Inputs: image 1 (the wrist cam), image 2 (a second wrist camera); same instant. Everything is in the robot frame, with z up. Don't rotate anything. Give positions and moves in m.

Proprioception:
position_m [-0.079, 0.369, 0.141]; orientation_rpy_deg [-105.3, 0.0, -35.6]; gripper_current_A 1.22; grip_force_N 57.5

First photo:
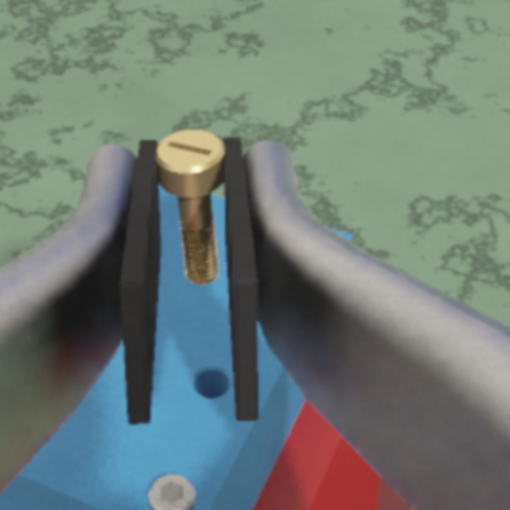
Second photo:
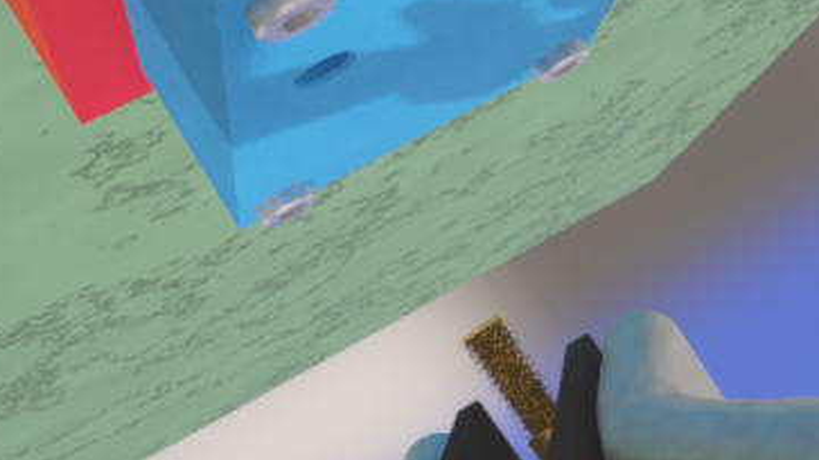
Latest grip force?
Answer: 57.5 N

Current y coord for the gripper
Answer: 0.369

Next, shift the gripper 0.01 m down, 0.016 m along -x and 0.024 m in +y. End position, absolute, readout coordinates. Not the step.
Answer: [-0.095, 0.393, 0.131]

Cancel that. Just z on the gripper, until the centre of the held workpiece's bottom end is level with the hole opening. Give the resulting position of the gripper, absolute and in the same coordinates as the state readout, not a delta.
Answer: [-0.079, 0.369, 0.114]
